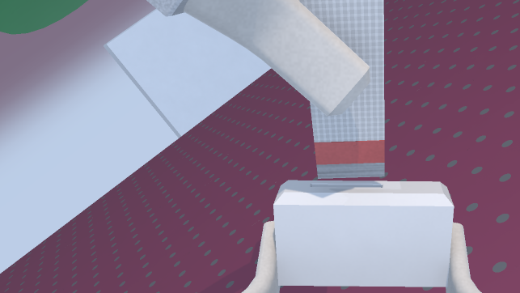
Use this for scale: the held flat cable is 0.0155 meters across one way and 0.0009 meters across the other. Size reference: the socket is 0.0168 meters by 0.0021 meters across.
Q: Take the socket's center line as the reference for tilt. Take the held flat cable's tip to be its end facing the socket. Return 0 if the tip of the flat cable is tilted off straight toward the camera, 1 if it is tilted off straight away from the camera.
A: 1
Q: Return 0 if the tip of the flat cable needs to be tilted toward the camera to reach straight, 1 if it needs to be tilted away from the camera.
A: 0
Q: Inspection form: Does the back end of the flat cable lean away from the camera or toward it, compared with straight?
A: The back end leans 18° toward the camera.
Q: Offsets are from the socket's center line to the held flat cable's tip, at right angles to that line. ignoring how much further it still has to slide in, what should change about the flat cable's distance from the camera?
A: make it farther
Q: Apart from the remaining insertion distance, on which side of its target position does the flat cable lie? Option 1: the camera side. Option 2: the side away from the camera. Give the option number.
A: 1
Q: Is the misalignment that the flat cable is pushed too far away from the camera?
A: No
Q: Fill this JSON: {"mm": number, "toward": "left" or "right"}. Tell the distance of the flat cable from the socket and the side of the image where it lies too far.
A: {"mm": 1, "toward": "right"}
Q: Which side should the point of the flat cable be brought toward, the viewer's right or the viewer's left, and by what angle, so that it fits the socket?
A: The viewer's left, 3°
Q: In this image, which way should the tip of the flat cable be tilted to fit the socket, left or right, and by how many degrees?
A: Left, 3 degrees
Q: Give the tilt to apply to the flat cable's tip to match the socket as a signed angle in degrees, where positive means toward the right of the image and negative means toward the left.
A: -3°
